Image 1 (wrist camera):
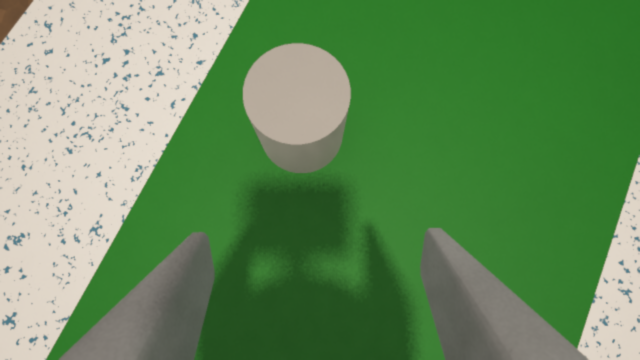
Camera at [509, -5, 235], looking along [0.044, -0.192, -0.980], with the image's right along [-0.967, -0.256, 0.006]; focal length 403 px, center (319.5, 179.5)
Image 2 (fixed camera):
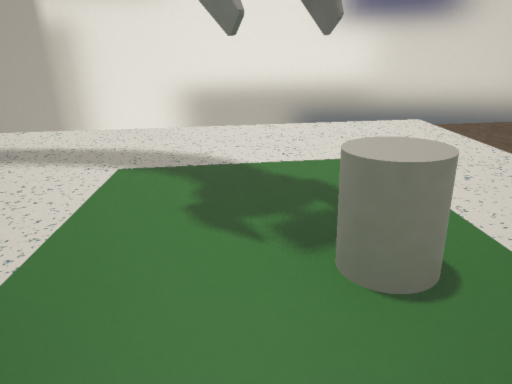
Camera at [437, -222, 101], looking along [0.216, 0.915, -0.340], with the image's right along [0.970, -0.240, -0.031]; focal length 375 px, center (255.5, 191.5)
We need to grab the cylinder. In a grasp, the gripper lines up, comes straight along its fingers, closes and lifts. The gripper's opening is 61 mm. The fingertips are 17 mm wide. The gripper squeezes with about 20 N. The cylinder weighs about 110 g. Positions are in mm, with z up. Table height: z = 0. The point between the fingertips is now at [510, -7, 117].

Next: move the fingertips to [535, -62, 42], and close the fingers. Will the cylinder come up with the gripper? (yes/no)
yes
